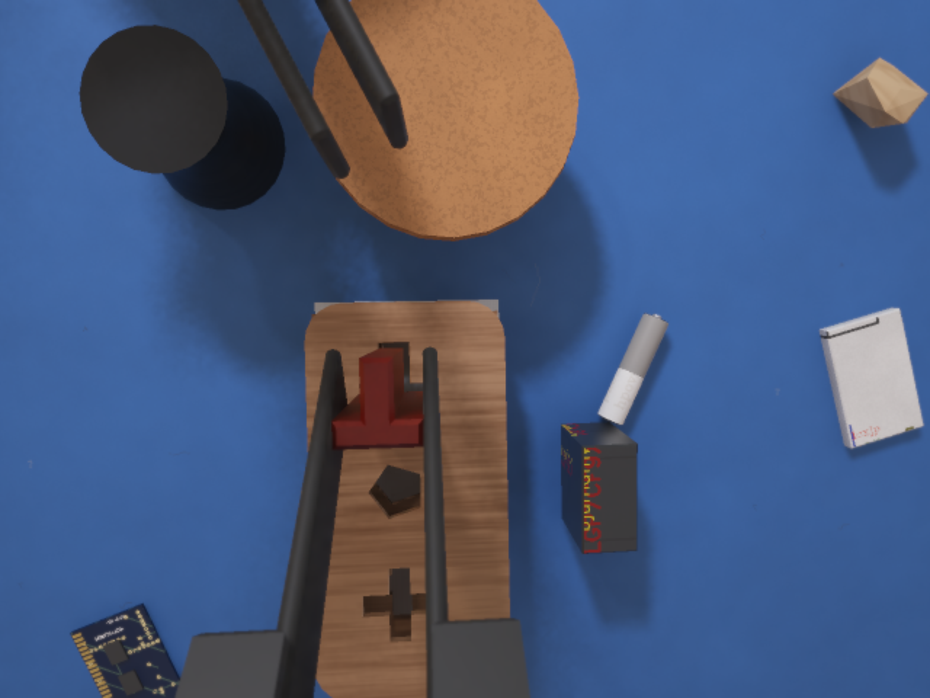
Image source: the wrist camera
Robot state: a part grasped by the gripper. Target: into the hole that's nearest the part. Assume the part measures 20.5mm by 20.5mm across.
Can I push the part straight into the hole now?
Yes. It's lined up and straight, so push it straight in.
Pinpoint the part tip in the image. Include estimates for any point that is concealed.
x=392, y=379
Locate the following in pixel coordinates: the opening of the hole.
x=394, y=377
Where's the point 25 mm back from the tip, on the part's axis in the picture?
x=387, y=387
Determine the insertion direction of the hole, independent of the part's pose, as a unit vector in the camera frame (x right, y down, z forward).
[-0.06, -0.03, 1.00]
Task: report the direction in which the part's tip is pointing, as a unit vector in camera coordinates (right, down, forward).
[-0.06, -0.04, 1.00]
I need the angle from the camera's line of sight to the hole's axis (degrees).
5
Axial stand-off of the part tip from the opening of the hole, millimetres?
Can't tell exactly from nearly end-on: about 0 to 16 mm. A look from the side would help.
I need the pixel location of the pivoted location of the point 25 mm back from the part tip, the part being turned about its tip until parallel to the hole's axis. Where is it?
x=387, y=386
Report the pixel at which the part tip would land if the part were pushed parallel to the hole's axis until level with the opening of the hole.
x=394, y=377
